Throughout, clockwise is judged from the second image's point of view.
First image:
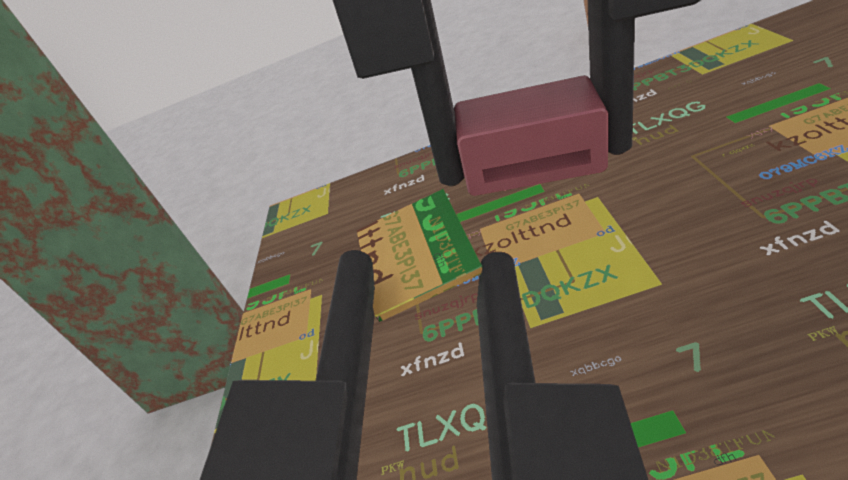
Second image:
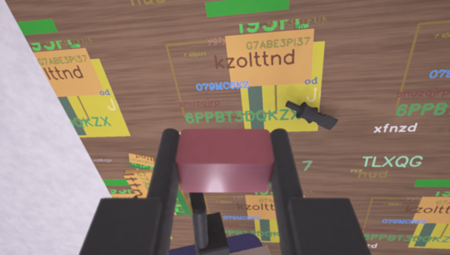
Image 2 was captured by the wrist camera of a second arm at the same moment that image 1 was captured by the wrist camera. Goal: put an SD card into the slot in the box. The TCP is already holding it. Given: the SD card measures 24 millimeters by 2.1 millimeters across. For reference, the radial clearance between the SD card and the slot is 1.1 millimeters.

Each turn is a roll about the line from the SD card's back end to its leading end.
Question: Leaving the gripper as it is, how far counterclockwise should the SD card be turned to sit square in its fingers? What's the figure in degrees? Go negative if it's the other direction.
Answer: 23
